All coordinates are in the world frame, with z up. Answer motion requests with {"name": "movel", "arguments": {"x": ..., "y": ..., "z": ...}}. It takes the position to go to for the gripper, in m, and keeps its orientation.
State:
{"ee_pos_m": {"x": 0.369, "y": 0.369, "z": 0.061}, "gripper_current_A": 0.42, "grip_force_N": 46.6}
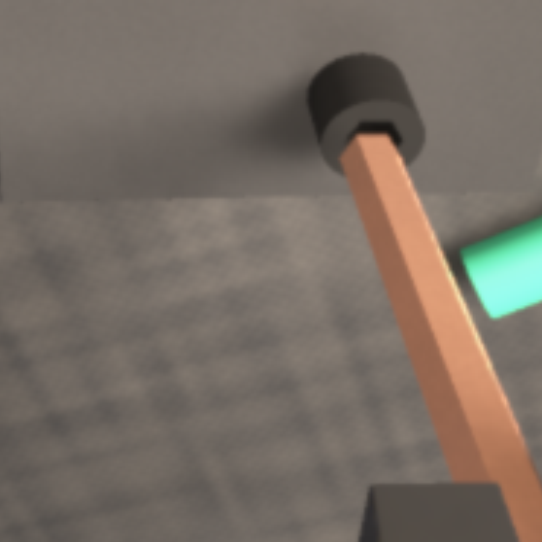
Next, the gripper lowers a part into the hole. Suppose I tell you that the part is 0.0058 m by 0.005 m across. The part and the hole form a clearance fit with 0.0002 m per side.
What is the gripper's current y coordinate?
0.369
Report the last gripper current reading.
0.42 A
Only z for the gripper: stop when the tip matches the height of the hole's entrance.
{"name": "movel", "arguments": {"x": 0.369, "y": 0.369, "z": 0.055}}
